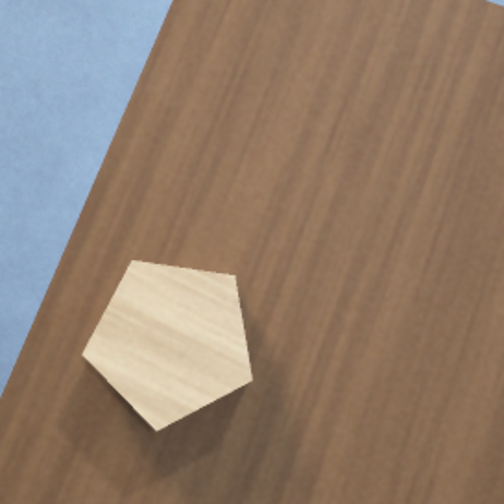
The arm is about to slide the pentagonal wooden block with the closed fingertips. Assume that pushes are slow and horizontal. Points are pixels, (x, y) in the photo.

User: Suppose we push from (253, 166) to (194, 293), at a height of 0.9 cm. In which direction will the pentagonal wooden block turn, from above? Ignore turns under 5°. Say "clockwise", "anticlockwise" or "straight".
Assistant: straight
